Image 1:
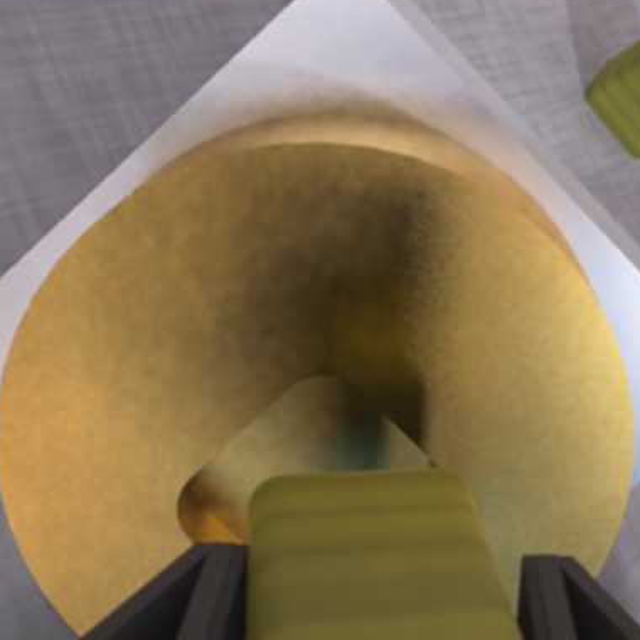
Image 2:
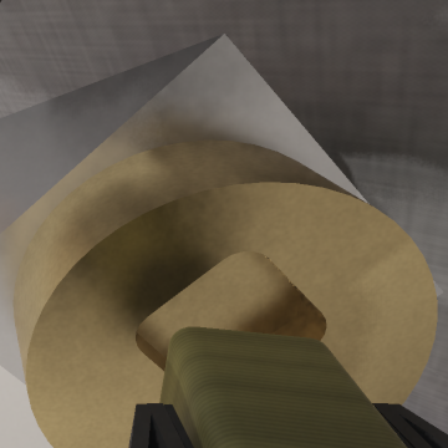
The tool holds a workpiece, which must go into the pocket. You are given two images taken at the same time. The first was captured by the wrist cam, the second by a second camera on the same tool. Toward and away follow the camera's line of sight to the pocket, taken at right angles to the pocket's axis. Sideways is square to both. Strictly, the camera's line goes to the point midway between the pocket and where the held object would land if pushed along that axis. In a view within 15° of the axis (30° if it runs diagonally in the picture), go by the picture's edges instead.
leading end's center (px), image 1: (356, 566)
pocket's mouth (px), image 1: (322, 511)
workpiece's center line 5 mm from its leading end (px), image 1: (363, 606)
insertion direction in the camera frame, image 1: [-0.05, -0.18, 0.98]
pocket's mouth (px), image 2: (230, 333)
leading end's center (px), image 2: (237, 392)
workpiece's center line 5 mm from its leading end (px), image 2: (252, 422)
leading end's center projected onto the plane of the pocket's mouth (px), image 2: (202, 339)
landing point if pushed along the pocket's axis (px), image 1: (363, 502)
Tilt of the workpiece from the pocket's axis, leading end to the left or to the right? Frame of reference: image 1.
left
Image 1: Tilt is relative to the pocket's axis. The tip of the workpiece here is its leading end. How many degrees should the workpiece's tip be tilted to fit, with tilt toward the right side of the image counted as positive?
10°
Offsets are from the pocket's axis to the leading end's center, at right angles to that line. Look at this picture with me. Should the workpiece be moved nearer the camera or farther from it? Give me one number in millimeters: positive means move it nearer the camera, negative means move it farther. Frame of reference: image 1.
-1 mm
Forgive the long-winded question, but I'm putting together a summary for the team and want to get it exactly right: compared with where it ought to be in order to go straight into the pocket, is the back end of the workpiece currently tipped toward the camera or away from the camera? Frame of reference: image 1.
Away
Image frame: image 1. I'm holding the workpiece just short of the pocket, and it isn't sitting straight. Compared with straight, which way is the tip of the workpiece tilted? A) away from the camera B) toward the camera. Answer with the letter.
B
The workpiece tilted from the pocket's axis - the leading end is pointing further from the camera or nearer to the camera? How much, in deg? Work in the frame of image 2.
further, 8°
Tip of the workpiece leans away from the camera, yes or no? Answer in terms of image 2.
Yes
